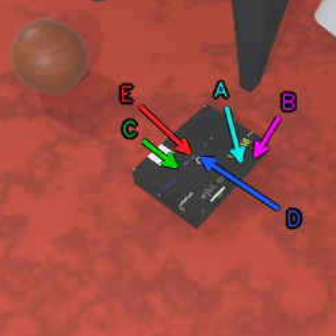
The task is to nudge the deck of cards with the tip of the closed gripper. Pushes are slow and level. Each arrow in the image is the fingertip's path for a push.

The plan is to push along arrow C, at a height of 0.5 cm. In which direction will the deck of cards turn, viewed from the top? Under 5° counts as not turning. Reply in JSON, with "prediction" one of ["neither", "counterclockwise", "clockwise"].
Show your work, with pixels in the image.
The push goes from (144, 141) to (175, 165).
In the image, it goes mostly right.
The center of mass is at (201, 162).
The push's line passes below the center of mass.
Pushing right, below the center of mass, turns it counterclockwise.
Answer: {"prediction": "counterclockwise"}
